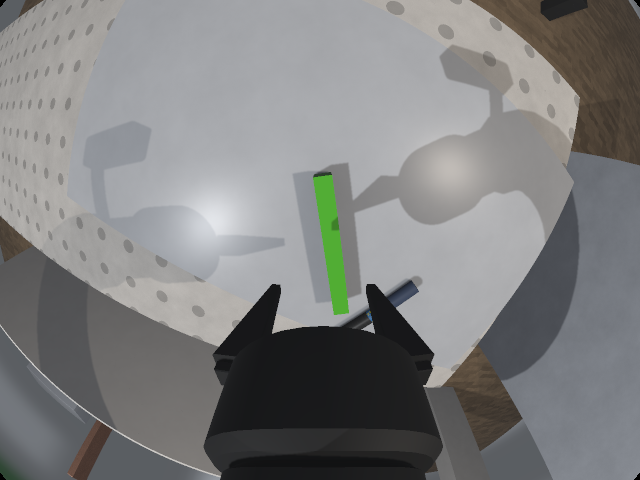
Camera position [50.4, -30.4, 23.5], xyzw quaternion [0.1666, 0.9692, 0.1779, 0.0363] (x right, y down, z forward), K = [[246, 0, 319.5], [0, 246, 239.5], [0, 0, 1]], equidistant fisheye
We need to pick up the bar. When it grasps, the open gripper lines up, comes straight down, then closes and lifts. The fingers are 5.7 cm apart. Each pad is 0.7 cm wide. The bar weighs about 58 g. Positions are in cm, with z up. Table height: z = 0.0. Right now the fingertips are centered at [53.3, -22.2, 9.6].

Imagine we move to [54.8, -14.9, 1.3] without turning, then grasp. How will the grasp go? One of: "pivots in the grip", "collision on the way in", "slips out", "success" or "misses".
success

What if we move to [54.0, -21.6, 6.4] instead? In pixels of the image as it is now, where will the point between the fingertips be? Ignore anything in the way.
[317, 275]

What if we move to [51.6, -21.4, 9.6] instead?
[351, 290]

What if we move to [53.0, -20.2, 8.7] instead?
[336, 302]

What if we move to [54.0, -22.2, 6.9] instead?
[314, 271]

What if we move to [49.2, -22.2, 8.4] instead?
[377, 261]

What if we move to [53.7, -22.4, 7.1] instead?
[316, 269]

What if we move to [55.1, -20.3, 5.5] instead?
[310, 286]
